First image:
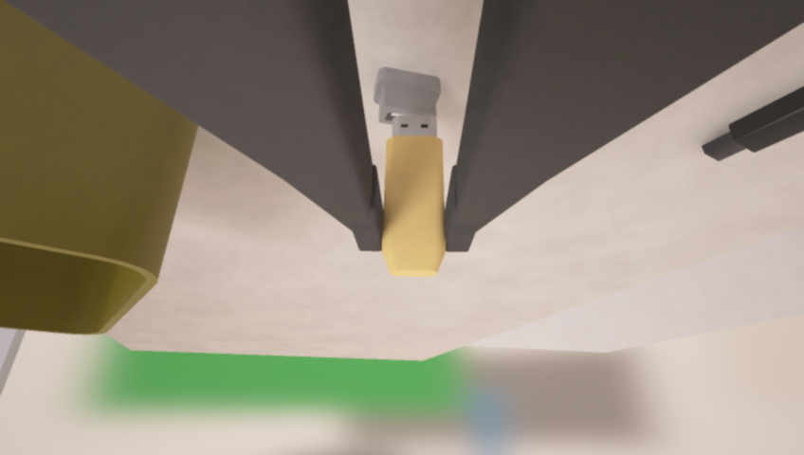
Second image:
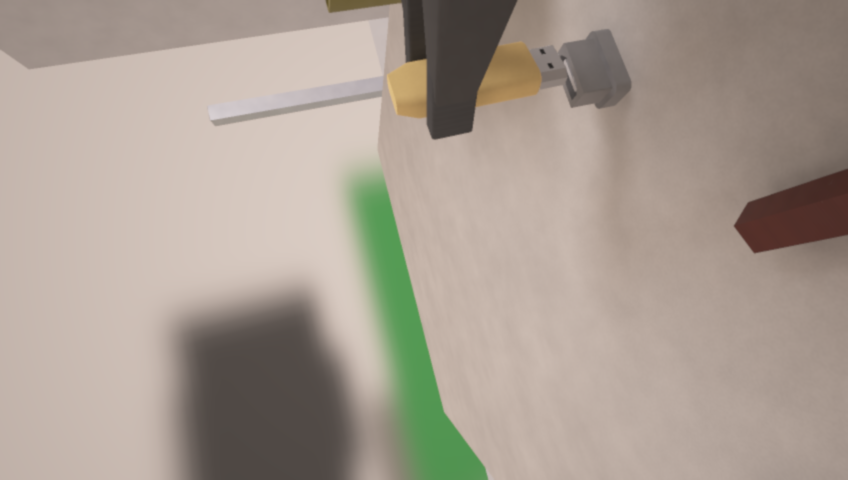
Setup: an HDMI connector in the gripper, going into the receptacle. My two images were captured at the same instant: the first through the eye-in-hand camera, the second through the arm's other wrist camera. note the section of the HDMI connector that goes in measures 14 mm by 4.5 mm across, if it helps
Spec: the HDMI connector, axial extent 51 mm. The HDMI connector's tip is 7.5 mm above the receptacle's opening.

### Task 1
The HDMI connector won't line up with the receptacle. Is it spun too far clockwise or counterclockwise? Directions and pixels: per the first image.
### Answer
It's spun 15° too far counterclockwise.

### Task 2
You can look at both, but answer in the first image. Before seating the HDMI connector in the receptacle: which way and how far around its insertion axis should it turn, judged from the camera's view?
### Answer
clockwise 15°

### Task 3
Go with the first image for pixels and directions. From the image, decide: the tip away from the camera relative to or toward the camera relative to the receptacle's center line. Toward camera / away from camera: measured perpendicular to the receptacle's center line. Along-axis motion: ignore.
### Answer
toward

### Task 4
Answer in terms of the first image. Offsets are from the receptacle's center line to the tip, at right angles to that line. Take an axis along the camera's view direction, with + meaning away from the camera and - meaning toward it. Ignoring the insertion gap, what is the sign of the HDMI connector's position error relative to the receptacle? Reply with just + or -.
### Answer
-

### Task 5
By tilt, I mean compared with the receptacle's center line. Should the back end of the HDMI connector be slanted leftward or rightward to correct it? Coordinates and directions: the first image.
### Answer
It should be slanted rightward.

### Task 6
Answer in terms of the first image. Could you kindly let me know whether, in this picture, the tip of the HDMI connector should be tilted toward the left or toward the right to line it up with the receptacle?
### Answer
The tip should be tilted toward the left.

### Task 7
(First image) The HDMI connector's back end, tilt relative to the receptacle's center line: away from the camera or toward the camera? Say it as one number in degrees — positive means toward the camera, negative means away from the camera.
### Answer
-3
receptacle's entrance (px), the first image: (407, 118)
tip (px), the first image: (414, 119)
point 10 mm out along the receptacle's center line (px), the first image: (407, 142)
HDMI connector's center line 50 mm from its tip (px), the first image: (413, 271)
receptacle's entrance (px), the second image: (567, 75)
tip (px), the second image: (558, 62)
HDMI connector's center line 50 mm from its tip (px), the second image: (393, 94)
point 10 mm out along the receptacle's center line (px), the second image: (539, 81)
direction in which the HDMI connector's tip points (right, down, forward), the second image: [0.97, -0.23, 0.12]
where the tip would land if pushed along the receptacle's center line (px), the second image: (580, 58)
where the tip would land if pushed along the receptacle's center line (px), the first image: (414, 100)
